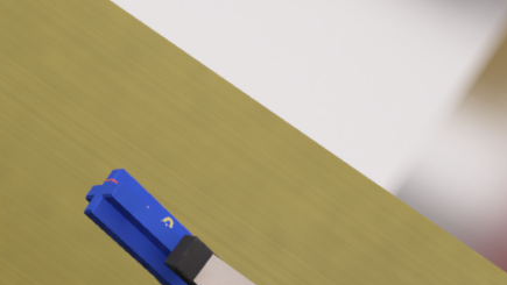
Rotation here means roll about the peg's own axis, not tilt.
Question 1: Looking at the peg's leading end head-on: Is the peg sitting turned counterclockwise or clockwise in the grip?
Counterclockwise
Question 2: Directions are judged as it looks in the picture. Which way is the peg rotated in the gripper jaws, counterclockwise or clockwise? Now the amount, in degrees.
8° counterclockwise
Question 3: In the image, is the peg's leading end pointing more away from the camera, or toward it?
Toward
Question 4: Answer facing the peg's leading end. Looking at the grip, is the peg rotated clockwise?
No
